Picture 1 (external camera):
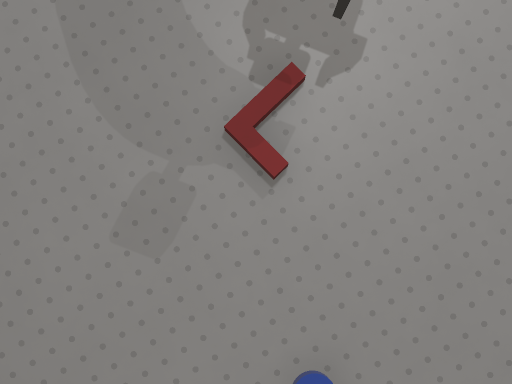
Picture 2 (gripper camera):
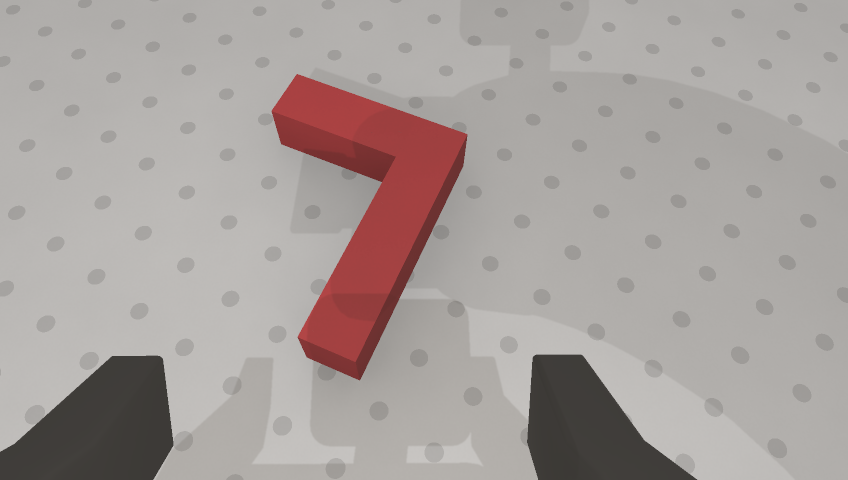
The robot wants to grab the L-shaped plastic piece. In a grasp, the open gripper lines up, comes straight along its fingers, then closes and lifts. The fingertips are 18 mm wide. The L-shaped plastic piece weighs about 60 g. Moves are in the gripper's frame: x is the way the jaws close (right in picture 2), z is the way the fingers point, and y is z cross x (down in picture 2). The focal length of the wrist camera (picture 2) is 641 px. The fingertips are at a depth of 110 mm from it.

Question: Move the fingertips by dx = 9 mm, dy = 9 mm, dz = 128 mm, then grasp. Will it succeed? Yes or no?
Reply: Yes

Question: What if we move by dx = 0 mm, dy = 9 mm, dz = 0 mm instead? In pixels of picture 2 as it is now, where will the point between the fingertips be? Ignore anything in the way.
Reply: (351, 447)

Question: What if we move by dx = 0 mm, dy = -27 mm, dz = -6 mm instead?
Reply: (342, 264)

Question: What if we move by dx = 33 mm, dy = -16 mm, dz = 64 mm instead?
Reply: (498, 215)
